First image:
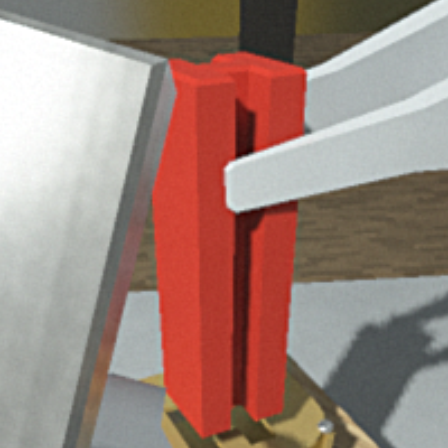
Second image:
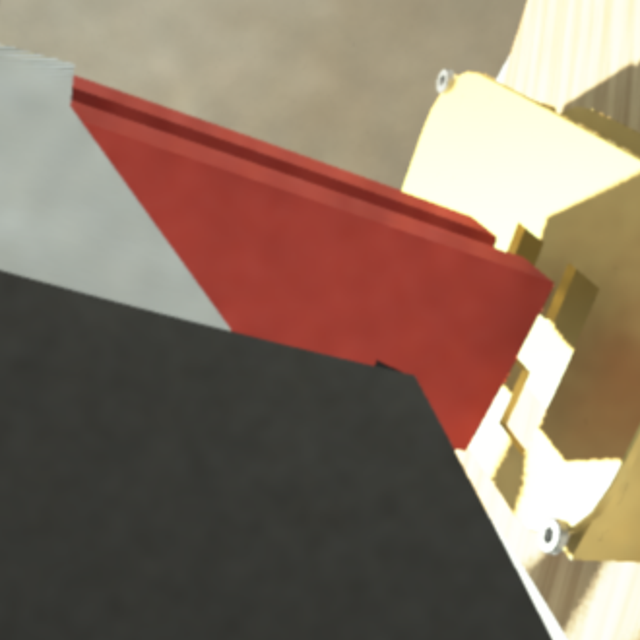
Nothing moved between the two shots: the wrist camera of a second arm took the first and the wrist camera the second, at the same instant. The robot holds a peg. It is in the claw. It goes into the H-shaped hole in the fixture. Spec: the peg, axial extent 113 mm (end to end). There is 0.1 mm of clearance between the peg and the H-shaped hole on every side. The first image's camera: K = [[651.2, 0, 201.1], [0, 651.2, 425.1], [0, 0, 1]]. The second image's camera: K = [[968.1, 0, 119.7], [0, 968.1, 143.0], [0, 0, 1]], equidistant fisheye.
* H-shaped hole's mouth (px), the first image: [219, 422]
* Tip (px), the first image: [222, 403]
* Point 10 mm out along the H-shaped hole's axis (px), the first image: [219, 403]
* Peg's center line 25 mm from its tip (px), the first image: [222, 346]
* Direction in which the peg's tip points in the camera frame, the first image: [0.02, 0.79, 0.61]
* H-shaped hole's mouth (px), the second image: [522, 333]
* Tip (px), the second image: [475, 329]
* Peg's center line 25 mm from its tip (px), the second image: [359, 293]
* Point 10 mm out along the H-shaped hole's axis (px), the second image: [477, 324]
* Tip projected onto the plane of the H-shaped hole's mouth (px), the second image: [521, 338]
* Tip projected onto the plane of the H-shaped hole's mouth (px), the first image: [221, 423]

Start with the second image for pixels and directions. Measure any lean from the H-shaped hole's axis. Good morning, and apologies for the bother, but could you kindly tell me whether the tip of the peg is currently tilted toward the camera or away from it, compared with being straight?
Away

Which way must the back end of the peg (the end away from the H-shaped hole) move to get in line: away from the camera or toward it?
Away from the camera

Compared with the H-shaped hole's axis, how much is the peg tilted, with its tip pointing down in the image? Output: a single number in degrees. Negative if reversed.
4

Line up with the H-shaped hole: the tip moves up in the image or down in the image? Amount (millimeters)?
1.0 mm up

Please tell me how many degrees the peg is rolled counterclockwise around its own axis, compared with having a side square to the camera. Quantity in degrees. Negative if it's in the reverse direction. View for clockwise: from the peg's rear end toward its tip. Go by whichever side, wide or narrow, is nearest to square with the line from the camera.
-17

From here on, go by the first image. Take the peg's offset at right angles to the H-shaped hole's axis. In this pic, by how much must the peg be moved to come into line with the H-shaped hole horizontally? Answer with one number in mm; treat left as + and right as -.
+0.9 mm

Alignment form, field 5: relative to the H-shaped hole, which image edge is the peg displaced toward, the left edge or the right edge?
Right edge
